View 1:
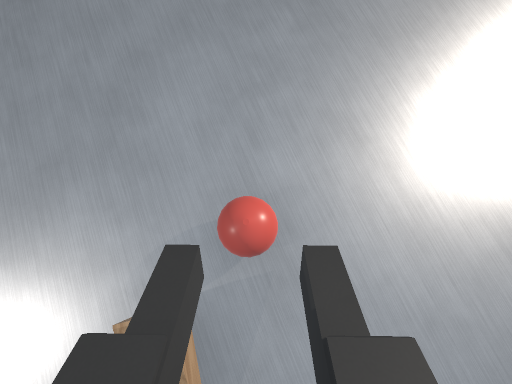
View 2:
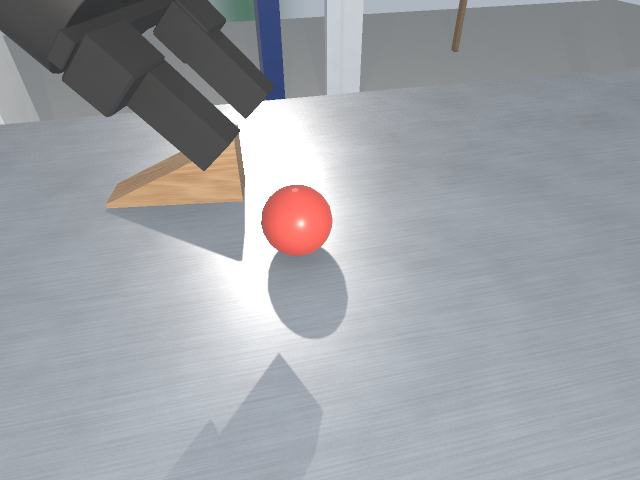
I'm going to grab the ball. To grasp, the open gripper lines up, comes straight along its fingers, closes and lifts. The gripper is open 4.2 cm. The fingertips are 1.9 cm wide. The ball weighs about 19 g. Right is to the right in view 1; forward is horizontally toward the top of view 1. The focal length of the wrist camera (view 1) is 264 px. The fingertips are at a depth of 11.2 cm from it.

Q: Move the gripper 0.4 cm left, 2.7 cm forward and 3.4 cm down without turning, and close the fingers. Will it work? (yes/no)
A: no

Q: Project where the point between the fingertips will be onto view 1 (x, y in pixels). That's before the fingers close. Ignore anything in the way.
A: (247, 213)

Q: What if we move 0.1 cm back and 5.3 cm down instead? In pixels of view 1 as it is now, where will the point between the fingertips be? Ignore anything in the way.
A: (254, 262)
